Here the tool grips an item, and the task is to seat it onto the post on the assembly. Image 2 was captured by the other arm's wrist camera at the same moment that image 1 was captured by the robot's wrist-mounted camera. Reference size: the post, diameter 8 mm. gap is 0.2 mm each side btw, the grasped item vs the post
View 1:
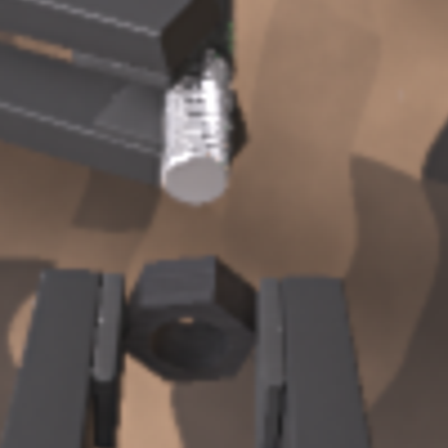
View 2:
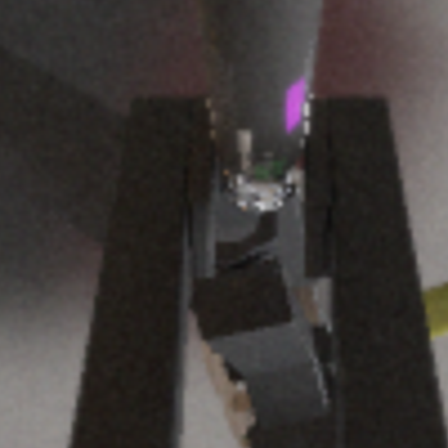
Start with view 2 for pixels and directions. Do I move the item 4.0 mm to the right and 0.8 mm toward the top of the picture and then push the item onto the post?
Yes. It's already straight, so go ahead.
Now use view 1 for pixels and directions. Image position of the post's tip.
(195, 180)
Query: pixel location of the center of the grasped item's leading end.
(192, 296)
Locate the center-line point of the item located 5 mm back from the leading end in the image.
(190, 331)
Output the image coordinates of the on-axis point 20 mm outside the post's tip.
(191, 312)
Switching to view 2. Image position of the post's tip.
(259, 180)
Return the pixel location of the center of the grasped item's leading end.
(227, 211)
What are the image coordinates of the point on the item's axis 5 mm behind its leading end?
(228, 219)
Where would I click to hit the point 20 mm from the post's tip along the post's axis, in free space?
(259, 214)
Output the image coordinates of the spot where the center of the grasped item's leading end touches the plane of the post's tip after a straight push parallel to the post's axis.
(225, 187)
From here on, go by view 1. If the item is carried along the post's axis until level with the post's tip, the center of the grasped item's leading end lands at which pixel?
(195, 206)
